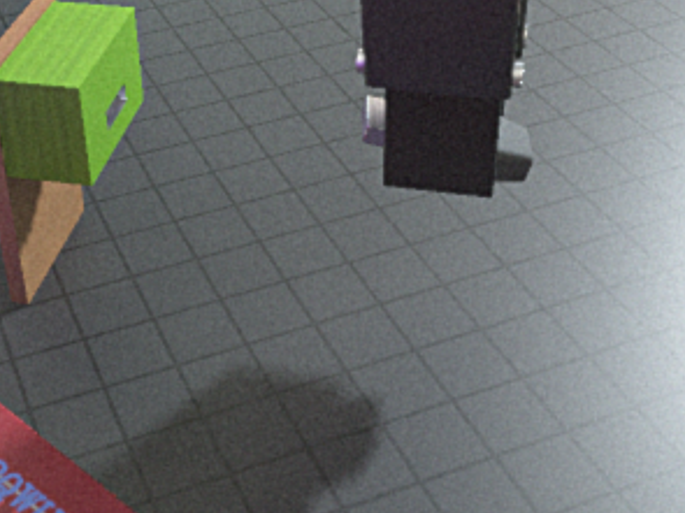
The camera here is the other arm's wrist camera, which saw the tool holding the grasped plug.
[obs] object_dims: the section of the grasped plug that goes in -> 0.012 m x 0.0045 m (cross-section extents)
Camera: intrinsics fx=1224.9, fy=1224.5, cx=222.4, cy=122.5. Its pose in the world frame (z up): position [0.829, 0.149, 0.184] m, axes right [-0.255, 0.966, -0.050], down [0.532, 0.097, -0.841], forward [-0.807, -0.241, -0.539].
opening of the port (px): (116, 106)
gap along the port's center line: 5.40 cm
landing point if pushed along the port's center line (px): (121, 95)
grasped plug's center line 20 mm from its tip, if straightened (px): (460, 127)
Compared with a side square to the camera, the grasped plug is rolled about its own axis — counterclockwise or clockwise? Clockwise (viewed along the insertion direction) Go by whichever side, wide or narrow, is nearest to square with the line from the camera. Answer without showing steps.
counterclockwise
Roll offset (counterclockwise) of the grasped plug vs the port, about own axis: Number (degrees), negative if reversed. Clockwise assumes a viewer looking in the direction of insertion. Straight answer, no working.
-1.0
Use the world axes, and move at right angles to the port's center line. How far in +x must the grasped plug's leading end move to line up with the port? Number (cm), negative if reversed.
0.39
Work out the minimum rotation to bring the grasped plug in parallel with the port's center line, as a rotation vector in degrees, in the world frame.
[15, 0, -11]
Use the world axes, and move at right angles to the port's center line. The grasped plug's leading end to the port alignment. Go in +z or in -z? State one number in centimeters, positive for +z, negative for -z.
-0.06
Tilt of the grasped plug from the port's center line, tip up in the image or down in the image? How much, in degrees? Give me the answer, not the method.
7.0° up
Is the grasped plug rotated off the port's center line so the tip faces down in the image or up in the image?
up
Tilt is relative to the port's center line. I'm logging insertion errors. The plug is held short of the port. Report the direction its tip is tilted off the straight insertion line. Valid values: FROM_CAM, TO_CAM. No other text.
TO_CAM
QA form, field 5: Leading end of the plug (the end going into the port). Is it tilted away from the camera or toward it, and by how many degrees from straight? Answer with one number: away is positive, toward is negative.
-17.4°
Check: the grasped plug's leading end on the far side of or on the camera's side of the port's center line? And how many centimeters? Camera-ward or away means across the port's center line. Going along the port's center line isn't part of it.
0.30 cm to the far side
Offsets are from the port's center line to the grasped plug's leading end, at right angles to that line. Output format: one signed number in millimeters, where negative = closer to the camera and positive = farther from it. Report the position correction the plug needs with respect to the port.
-3.0
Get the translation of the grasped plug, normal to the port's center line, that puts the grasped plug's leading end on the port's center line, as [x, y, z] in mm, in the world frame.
[3.9, 0.0, -0.6]
